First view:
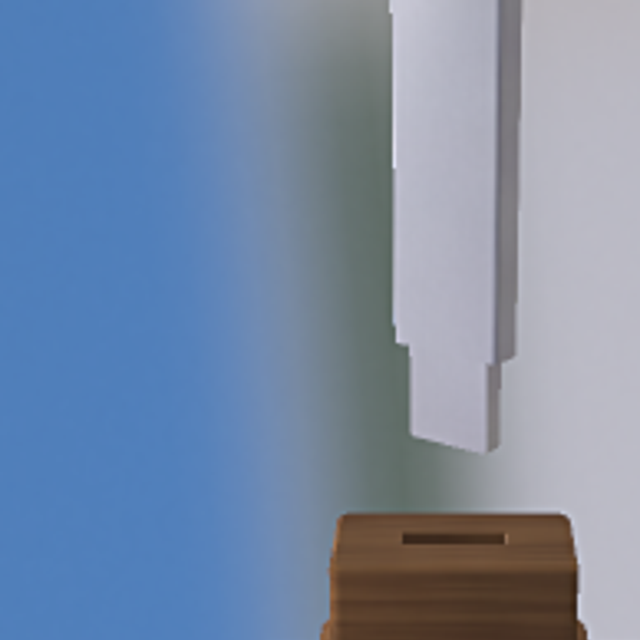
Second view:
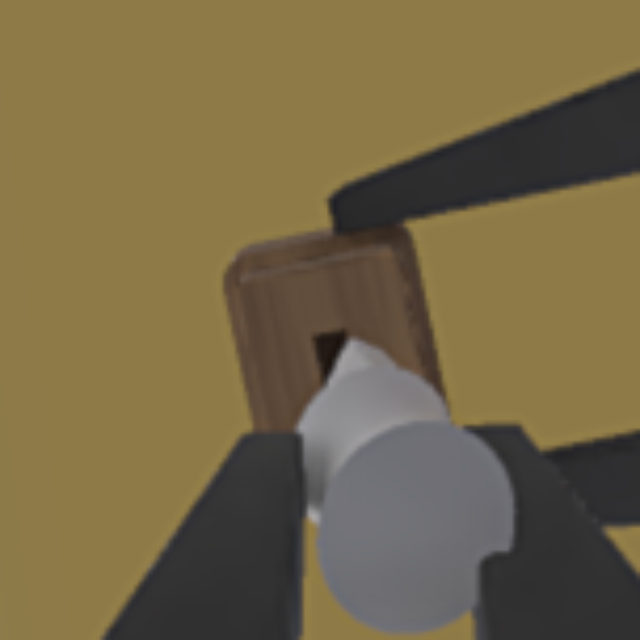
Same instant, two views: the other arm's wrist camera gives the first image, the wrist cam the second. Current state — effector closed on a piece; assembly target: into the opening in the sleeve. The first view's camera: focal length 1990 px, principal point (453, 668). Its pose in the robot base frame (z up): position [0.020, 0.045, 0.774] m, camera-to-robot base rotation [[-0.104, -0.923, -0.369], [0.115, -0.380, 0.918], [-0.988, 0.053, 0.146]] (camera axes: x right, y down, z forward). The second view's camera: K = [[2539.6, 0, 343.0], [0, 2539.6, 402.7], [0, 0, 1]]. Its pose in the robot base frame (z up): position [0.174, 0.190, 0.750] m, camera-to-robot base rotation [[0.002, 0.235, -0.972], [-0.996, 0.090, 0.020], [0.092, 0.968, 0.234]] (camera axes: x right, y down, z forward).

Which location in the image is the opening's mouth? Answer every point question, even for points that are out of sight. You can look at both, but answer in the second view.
(339, 381)
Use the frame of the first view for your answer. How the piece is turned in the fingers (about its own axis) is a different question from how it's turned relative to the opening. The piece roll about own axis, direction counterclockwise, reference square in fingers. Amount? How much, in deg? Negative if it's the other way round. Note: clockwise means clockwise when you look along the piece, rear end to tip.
-26
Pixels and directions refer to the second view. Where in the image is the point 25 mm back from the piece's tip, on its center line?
(359, 432)
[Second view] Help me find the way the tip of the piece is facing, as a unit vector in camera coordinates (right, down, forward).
[-0.07, -0.11, 0.99]
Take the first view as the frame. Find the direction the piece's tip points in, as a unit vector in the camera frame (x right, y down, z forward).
[0.00, 0.89, 0.45]
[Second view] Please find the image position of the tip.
(336, 393)
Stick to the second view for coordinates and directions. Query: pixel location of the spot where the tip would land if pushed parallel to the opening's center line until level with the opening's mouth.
(337, 380)
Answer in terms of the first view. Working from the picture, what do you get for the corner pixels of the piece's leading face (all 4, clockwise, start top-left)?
(410, 435), (424, 429), (499, 448), (486, 455)
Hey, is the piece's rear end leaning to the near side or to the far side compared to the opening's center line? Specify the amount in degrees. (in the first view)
near side, 4 deg
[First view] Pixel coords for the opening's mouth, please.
(453, 538)
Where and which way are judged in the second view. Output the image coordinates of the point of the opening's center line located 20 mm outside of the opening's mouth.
(336, 414)
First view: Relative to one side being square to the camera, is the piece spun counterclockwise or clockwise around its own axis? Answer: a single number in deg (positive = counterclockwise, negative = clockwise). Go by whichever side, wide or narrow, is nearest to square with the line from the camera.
-36
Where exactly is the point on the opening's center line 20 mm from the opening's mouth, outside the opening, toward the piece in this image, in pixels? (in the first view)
(453, 288)
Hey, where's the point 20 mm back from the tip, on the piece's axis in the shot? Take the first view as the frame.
(455, 185)
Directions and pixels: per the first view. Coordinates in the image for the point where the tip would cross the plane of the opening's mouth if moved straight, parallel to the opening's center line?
(454, 538)
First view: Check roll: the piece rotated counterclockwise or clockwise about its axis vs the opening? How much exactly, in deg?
clockwise, 36 deg
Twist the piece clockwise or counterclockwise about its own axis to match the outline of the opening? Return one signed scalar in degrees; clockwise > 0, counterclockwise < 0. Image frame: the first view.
-36
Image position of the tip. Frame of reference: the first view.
(454, 441)
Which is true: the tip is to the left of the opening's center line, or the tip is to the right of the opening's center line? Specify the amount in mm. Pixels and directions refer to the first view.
right, 0.1 mm
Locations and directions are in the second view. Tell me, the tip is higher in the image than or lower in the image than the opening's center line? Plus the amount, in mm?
higher, 0.1 mm
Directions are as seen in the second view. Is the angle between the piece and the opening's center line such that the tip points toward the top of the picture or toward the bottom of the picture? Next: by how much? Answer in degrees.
down, 1 deg
